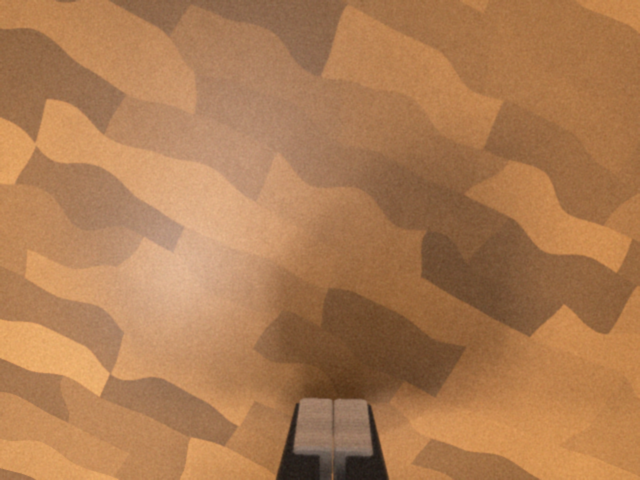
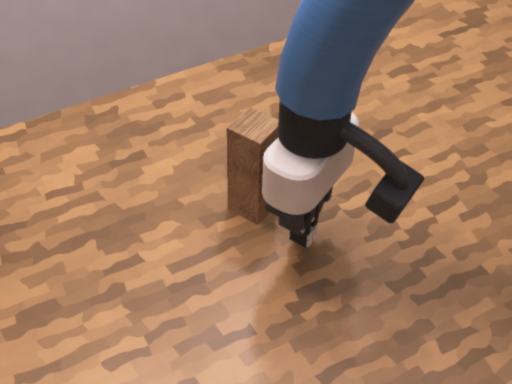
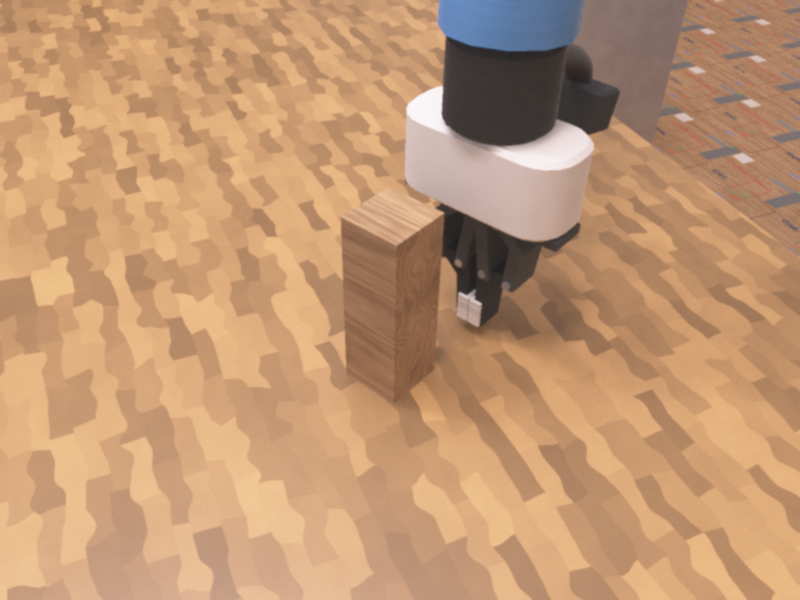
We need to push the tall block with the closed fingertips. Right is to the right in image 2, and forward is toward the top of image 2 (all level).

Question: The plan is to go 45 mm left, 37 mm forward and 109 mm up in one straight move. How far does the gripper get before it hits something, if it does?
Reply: About 73 mm
